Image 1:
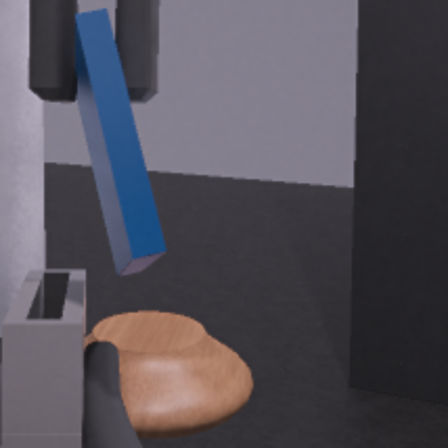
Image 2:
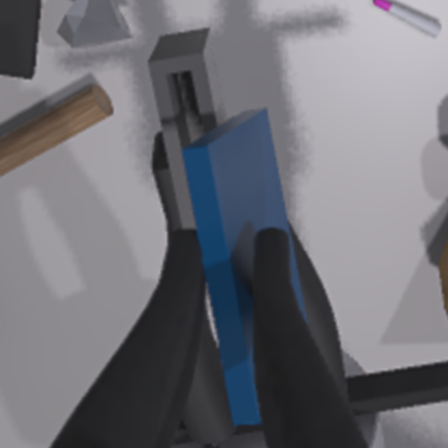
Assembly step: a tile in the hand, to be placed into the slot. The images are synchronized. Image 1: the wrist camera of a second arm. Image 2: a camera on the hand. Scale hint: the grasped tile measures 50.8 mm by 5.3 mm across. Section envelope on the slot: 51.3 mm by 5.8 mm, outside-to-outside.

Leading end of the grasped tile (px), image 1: (138, 266)
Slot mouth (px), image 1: (51, 292)
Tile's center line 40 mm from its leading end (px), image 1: (88, 57)
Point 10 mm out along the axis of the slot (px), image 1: (52, 239)
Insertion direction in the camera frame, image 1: [-0.01, 1.00, -0.02]
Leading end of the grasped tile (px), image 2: (276, 220)
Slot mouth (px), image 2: (200, 178)
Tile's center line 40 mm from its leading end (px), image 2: (220, 285)
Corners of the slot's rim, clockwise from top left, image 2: (165, 74), (191, 69), (233, 277), (208, 281)
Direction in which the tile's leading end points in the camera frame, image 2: [0.25, -0.05, 0.97]
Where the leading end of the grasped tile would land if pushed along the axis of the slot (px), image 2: (276, 207)
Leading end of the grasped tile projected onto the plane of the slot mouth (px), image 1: (138, 302)
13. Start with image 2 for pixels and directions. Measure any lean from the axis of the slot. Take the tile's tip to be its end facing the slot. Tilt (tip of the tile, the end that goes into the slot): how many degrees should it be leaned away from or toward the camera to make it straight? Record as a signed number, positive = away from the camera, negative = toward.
-7.6°
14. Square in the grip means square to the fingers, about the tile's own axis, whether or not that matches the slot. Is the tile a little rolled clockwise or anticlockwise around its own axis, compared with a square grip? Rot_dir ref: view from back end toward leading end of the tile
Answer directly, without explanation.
Anticlockwise
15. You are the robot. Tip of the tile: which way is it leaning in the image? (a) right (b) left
a
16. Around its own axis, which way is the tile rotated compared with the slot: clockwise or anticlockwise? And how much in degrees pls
Anticlockwise, 2.3°
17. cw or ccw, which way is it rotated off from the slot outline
ccw
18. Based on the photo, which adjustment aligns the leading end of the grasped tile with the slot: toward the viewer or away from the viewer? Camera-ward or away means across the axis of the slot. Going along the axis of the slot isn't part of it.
Toward
